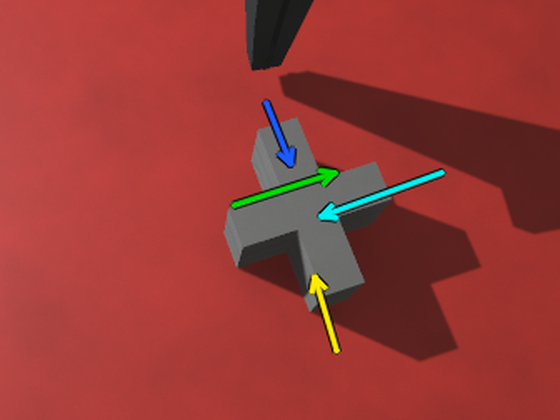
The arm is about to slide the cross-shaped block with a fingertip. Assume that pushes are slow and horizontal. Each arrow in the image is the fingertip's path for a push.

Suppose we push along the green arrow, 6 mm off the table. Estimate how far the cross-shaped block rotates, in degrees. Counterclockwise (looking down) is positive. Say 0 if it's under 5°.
-43
